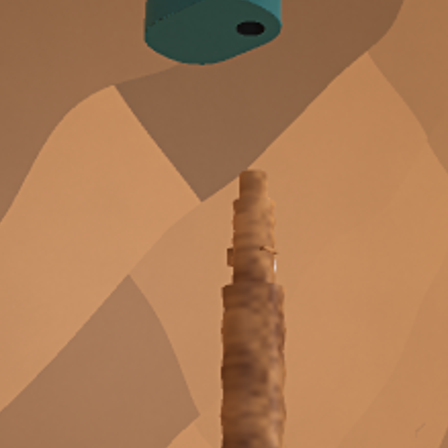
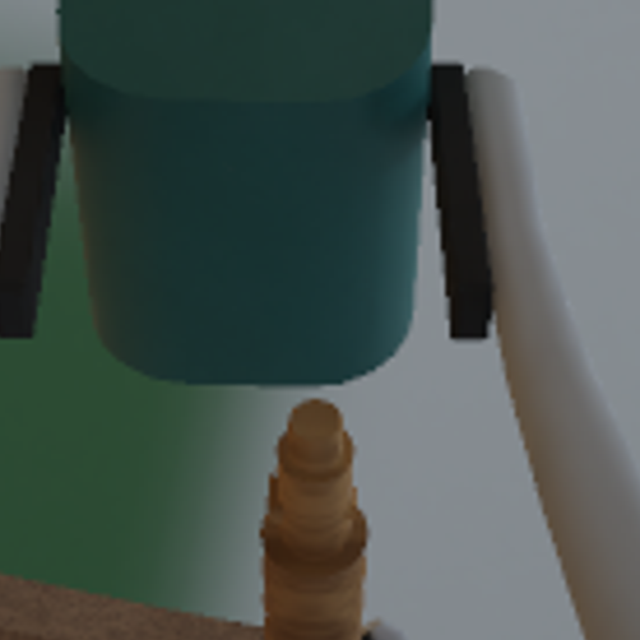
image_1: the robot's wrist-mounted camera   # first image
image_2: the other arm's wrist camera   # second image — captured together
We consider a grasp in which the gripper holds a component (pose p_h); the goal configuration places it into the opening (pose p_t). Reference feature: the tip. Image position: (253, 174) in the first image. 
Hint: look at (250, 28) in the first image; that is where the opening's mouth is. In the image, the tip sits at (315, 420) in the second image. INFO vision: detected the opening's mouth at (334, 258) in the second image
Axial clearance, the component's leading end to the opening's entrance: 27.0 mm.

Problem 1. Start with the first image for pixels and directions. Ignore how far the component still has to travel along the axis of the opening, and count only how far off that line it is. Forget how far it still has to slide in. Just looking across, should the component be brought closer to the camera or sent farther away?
closer
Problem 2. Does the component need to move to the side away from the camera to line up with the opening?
No
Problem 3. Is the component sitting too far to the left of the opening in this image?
No
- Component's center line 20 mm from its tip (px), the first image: (253, 289)
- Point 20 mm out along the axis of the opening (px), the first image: (250, 130)
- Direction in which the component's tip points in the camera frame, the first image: [0.00, -0.97, 0.24]
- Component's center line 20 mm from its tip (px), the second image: (314, 531)
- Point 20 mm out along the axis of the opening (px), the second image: (331, 400)
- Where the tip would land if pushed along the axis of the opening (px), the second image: (317, 233)
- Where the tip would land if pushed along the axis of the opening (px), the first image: (253, 36)
